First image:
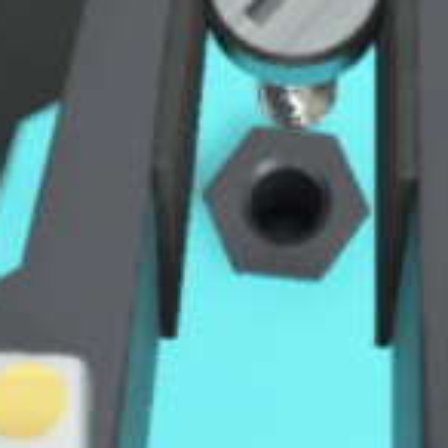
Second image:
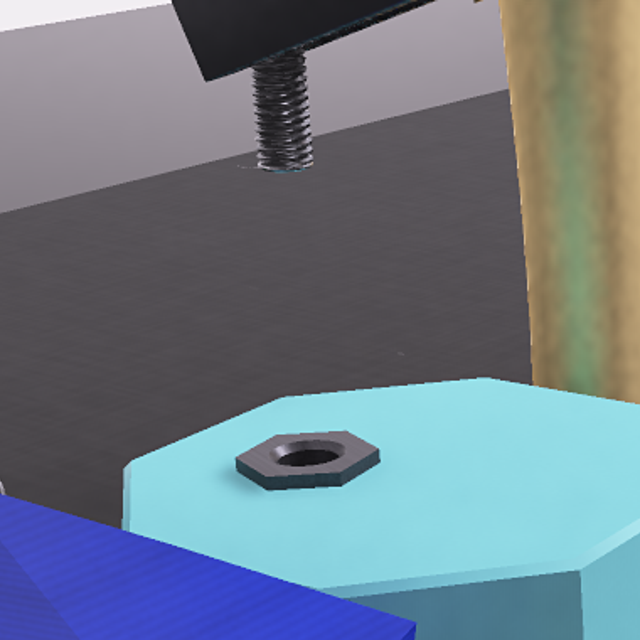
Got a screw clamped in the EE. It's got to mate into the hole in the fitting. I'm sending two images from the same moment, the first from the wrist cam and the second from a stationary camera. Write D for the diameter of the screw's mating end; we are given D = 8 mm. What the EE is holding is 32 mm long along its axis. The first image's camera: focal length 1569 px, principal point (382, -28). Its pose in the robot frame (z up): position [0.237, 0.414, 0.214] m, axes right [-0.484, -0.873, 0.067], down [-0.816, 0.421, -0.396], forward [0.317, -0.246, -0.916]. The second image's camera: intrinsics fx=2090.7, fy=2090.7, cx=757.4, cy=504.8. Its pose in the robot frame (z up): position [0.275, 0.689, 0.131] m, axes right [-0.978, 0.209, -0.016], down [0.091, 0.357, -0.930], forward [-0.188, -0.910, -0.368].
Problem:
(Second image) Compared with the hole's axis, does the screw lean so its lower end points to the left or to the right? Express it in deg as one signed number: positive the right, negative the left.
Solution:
-1

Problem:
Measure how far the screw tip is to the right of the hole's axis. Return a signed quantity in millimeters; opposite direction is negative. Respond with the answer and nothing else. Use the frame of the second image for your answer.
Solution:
1.1
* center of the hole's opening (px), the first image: (286, 200)
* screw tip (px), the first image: (297, 93)
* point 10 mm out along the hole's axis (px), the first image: (287, 178)
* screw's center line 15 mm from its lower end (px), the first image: (296, 43)
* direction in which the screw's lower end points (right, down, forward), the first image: [-0.04, 0.36, 0.93]
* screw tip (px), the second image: (285, 165)
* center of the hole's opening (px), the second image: (307, 452)
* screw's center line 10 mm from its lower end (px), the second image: (280, 95)
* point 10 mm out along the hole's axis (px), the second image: (300, 389)
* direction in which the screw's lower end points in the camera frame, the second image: [-0.01, 0.92, 0.40]
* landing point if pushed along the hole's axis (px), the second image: (314, 452)
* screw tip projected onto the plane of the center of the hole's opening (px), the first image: (291, 207)
